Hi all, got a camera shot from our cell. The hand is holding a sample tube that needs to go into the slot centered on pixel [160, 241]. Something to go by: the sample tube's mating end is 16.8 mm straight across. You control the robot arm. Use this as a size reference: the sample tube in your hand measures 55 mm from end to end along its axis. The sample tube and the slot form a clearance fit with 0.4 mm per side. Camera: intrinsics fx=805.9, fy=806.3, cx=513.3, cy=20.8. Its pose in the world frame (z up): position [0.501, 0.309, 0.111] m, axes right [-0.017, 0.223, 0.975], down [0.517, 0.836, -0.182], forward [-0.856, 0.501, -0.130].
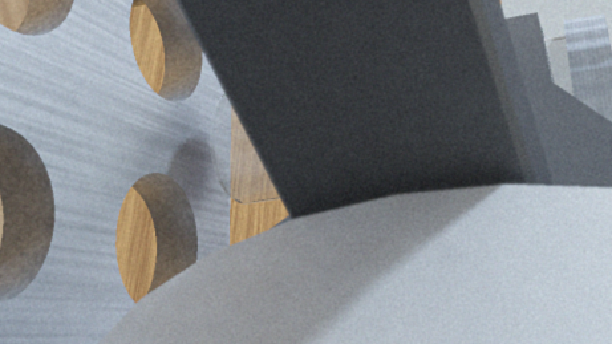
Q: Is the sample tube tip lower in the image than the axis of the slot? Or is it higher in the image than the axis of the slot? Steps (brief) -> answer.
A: Tip at (235, 145), slot at (160, 241)
Gap along the axis ≈ 5.1 mm
Pushed straight in, it lands at (202, 151)
Its miss has a component of 81.5 px toward the top of the picture
Scale that way ≈ 7.45 px/mm
Offset = 81.5 / 7.45 = 10.9 mm
Final answer: higher
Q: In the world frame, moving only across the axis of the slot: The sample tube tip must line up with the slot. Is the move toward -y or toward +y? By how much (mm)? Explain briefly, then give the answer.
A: Move toward the bottom of the picture ≈ 10.9 mm, along [0.62, 0.78, 0.00]
Move away from the viewer ≈ -12.4 mm, along [-0.78, 0.62, 0.00]
y: 10.9 × 0.78 + -12.4 × 0.62 = 0.8 mm
Final answer: +y, 0.8 mm
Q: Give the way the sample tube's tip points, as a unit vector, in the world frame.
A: [0.02, -0.05, -1.00]
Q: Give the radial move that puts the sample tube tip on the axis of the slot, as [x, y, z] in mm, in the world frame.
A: [16.5, 0.8, 0.0]
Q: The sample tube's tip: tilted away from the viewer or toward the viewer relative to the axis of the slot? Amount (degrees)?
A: toward, 3 deg
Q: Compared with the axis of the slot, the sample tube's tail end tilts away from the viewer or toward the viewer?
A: away
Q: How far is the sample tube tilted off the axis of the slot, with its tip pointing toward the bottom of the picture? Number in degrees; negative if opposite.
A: -1
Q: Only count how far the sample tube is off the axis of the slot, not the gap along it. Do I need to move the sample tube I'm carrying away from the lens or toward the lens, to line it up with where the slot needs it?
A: I need to move it toward the lens.
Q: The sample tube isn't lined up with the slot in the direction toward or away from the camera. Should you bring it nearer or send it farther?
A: Nearer
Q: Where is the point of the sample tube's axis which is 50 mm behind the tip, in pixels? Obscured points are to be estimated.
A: (580, 94)
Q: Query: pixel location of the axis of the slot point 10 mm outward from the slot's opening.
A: (232, 229)
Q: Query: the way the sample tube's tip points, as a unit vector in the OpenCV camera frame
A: [-0.98, 0.16, 0.08]
